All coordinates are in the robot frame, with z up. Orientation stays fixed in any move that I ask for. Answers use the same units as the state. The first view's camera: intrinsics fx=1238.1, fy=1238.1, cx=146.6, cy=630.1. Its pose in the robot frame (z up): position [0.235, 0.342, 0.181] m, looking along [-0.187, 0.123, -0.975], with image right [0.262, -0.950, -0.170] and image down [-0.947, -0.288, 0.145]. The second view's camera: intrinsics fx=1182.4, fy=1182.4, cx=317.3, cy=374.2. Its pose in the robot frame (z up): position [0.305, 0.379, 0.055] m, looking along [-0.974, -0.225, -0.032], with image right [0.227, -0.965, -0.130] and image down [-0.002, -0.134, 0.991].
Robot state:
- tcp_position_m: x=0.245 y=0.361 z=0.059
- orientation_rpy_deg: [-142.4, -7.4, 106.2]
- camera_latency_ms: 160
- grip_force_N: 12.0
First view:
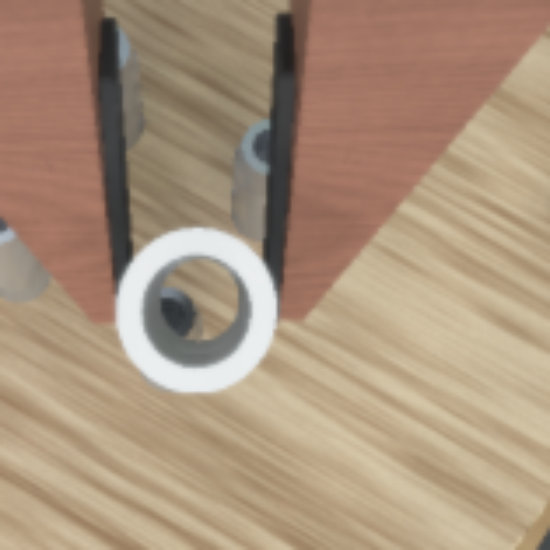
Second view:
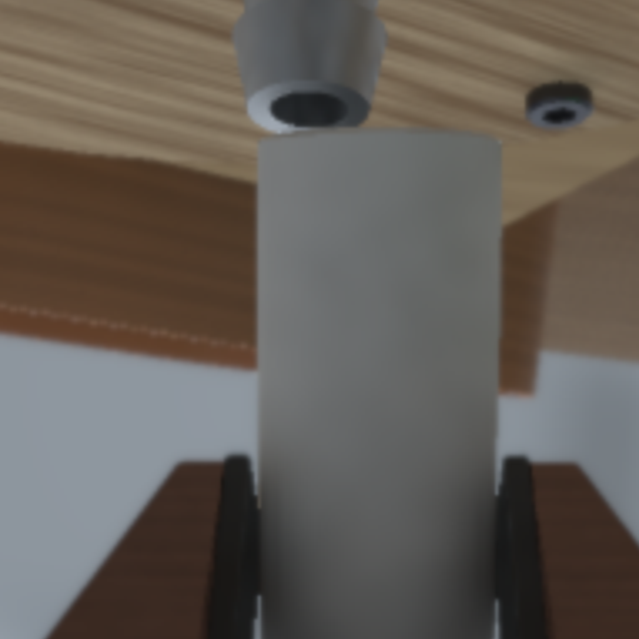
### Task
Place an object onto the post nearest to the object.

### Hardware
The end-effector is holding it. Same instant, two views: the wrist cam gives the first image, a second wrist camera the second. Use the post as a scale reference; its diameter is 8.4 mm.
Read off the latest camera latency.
160 ms
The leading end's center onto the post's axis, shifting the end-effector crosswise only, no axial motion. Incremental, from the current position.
x=-0.002 y=0.003 z=0.001
